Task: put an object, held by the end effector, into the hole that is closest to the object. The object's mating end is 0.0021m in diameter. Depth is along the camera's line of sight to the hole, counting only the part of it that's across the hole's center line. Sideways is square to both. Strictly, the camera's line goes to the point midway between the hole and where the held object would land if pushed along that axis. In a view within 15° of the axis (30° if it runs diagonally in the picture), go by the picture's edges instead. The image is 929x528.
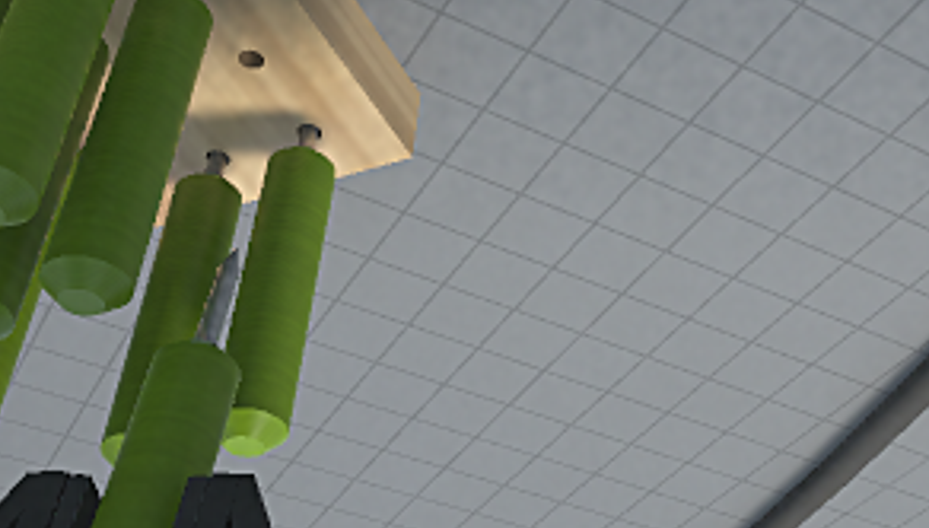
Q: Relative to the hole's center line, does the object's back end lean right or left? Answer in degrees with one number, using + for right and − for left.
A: -4

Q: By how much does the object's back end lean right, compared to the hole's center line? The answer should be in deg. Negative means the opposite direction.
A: -4

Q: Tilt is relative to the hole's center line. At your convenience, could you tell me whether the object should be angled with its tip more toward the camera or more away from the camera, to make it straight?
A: Toward

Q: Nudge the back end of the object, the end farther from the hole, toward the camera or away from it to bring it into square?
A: Away from it

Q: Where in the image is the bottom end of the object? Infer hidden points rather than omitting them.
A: (236, 248)

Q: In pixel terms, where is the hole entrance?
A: (251, 59)

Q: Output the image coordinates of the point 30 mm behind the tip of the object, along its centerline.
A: (151, 507)

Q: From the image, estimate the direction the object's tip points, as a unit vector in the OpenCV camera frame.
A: [0.01, -0.68, 0.73]

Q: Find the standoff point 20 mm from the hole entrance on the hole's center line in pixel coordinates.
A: (216, 194)

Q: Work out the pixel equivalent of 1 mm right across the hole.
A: 9.4

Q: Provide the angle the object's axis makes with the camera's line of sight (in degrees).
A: 48°

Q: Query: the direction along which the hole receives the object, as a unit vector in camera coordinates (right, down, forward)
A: [-0.01, -0.75, 0.66]

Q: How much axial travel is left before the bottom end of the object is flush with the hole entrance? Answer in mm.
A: 27 mm

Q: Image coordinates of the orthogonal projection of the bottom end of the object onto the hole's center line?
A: (202, 248)

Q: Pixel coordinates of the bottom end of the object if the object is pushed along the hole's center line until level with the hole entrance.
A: (281, 60)
